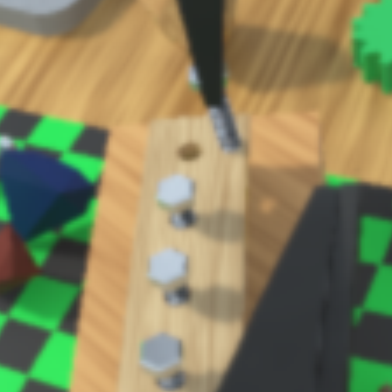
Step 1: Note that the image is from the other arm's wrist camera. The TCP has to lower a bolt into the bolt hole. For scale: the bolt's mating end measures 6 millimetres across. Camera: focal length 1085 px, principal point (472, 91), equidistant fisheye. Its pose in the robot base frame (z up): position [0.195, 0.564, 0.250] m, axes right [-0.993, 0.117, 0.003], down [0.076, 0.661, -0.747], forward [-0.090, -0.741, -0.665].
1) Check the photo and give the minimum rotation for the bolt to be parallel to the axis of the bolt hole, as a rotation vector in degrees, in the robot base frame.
[4, -4, 0]
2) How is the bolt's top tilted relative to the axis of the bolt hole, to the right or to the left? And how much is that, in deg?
Left, 5 degrees
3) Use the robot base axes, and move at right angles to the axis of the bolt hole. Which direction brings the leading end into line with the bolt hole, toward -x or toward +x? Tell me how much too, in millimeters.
+x, 11.4 mm
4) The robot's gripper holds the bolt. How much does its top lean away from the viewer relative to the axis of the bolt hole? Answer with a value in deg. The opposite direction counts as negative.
-3
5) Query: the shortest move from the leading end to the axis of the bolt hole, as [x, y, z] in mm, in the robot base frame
[11.4, 1.0, 0.0]
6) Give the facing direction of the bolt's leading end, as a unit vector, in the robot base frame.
[-0.07, -0.07, -1.00]
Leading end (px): (231, 144)
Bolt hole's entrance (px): (189, 151)
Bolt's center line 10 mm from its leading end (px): (223, 119)
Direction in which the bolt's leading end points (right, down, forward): [0.05, 0.69, 0.72]
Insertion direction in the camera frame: [0.00, 0.75, 0.67]
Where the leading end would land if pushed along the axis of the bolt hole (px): (231, 146)
